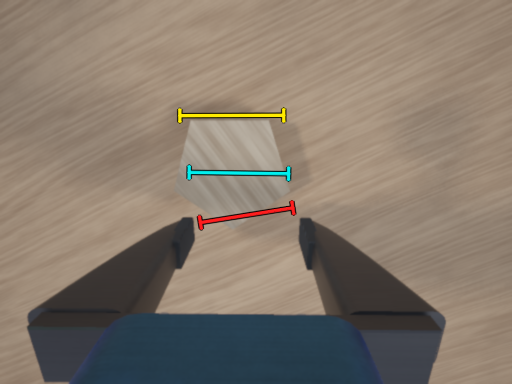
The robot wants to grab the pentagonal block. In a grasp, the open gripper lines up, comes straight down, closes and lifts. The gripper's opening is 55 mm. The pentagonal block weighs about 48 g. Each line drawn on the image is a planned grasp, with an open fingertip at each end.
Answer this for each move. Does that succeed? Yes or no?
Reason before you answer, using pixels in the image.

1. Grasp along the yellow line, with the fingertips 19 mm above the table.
Open fingertips: [179, 115] and [283, 115]
Way in: clear.
The fingers overlap it by 15 mm from their tips.
Width at the pads: 39 mm
Once gripped, the pads press on it about 20° from head-on.
Weight: about 48 g
Center of mass: [234, 165], 25 mm horizontally from the middle of where it's gripped
The pads can hold that.
Answer: Yes
